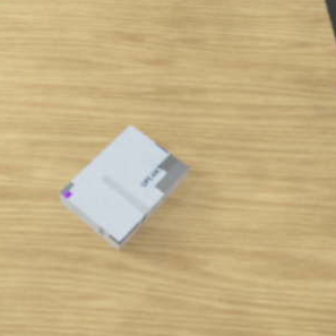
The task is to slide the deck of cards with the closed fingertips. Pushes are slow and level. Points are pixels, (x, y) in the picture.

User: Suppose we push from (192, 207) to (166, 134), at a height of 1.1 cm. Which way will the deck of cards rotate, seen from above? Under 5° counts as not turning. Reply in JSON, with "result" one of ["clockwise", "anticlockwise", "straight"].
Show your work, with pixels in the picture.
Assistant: In the picture, it goes mostly up.
The center of mass is at (124, 184).
The push's line passes right of the center of mass.
Pushing up, right of the center of mass, turns it counterclockwise.
Answer: {"result": "anticlockwise"}
